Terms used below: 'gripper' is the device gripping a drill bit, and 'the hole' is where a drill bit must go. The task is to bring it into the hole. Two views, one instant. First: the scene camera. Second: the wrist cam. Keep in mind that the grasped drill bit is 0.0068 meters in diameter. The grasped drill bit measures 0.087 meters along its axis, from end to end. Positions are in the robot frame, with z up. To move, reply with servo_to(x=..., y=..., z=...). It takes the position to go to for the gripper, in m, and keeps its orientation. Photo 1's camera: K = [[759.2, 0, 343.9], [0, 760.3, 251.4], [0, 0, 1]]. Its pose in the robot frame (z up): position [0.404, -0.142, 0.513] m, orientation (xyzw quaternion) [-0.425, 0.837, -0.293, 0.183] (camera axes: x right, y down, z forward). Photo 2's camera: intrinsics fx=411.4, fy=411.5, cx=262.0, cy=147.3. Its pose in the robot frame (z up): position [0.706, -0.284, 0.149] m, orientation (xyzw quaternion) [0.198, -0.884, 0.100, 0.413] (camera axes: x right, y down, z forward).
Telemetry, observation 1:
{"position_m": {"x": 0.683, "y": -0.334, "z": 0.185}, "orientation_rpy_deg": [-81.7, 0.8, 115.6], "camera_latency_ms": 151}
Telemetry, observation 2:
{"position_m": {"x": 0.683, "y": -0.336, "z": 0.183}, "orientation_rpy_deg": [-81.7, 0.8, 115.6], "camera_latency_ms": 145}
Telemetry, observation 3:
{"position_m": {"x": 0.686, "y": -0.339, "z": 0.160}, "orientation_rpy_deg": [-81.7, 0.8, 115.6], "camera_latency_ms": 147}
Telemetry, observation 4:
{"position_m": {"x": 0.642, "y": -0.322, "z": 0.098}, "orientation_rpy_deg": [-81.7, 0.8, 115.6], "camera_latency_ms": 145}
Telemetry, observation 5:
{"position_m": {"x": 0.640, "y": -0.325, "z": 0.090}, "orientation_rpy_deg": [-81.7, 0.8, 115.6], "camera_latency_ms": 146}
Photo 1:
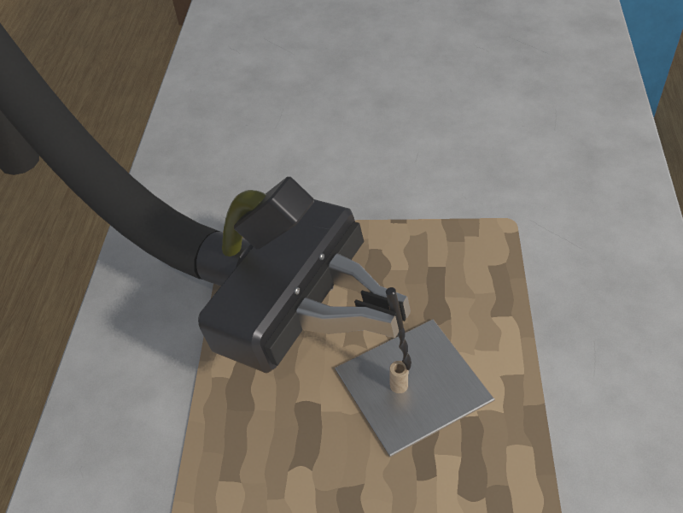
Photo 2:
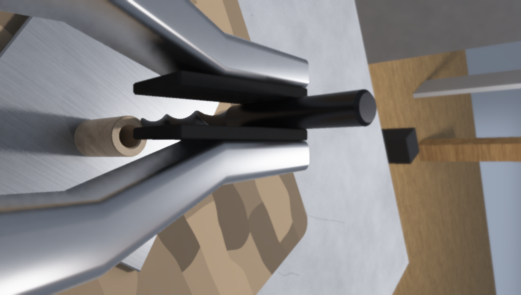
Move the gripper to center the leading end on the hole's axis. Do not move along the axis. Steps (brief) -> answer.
Now at {"x": 0.640, "y": -0.325, "z": 0.090}
Move by {"x": 0.004, "y": 0.006, "z": 0.000}
x: 0.640 + 0.004 = 0.644
y: -0.325 + 0.006 = -0.319
z: 0.090 + 0.000 = 0.090
Final answer: servo_to(x=0.644, y=-0.319, z=0.090)
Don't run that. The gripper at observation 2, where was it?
{"x": 0.683, "y": -0.336, "z": 0.183}
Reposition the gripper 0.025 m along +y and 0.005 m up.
servo_to(x=0.640, y=-0.300, z=0.095)
